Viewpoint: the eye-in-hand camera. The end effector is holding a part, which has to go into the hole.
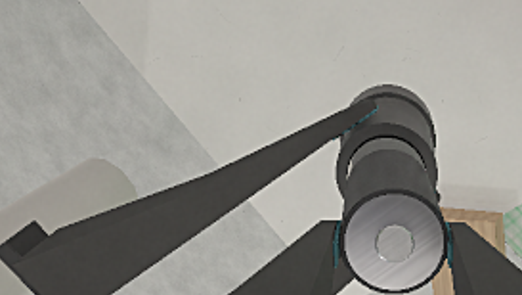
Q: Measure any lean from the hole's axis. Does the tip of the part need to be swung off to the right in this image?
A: Yes.
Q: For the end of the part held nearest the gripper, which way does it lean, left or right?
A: right
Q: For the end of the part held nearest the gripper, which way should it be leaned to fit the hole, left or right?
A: left
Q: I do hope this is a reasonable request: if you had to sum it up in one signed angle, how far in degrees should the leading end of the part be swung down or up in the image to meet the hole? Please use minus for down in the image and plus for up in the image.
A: +4°
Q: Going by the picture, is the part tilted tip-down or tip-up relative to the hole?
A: tip-down
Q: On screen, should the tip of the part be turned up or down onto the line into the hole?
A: up
